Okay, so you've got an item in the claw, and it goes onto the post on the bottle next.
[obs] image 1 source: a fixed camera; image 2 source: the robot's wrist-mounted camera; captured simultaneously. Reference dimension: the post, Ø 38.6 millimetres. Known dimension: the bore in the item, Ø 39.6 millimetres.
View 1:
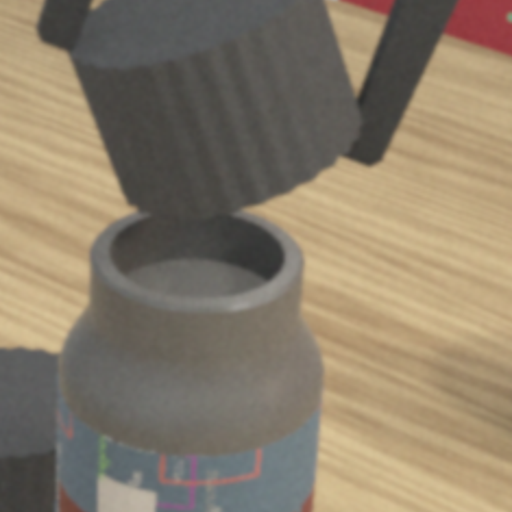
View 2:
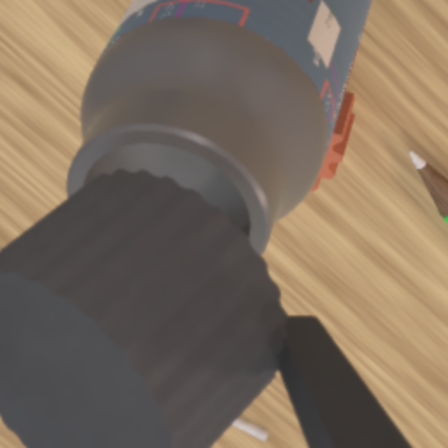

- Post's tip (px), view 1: [197, 252]
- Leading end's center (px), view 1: [241, 152]
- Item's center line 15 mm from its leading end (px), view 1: [215, 78]
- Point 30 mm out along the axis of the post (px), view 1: [205, 102]
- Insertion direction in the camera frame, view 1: [-0.06, 0.90, 0.43]
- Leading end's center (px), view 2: [172, 286]
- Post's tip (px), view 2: [164, 213]
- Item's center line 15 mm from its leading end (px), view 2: [116, 337]
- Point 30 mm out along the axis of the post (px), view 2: [112, 332]
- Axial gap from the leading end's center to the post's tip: 19 mm
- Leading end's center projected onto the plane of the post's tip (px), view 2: [202, 211]
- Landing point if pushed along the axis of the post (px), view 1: [236, 246]

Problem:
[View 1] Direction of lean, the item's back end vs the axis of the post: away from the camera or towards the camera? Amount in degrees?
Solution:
0.4° away

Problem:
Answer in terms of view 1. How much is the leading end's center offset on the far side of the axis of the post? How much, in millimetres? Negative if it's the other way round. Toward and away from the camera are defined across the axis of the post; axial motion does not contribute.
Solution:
3

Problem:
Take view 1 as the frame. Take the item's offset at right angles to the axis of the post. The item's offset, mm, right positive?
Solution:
7 mm

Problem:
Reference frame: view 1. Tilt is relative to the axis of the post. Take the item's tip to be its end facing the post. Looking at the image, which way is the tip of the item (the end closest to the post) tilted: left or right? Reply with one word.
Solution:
right

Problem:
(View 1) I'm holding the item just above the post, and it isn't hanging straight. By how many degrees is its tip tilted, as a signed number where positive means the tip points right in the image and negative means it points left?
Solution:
20.6°
